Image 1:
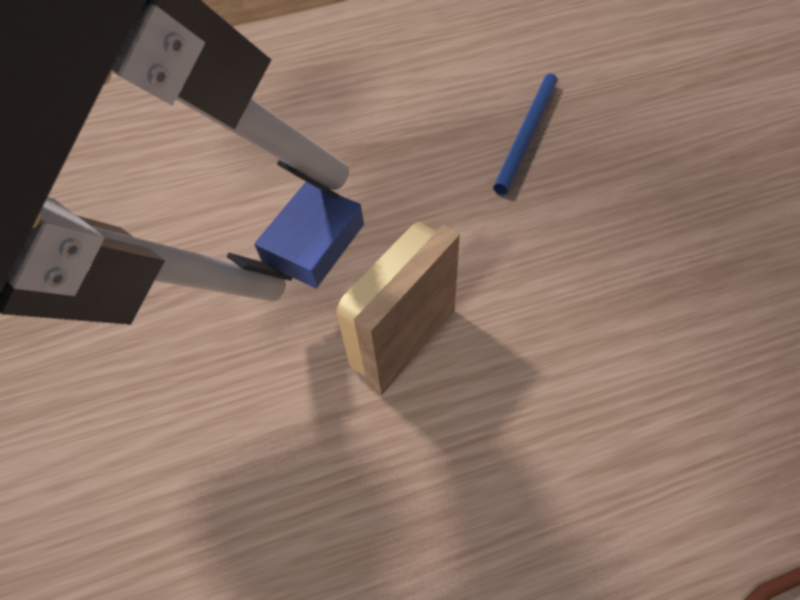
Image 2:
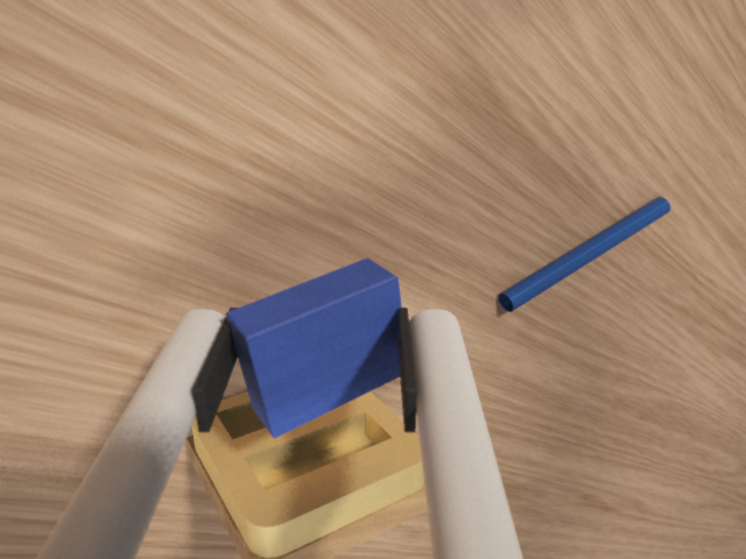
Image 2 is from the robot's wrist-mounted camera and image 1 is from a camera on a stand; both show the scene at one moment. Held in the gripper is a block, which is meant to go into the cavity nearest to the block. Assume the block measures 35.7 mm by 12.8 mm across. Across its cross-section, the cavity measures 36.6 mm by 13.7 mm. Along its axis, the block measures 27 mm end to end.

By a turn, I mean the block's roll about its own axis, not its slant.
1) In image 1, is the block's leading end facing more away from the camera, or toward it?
Toward
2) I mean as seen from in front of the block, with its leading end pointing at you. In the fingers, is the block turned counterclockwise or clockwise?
Clockwise
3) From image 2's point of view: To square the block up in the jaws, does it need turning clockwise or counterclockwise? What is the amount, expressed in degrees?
Clockwise, 31°
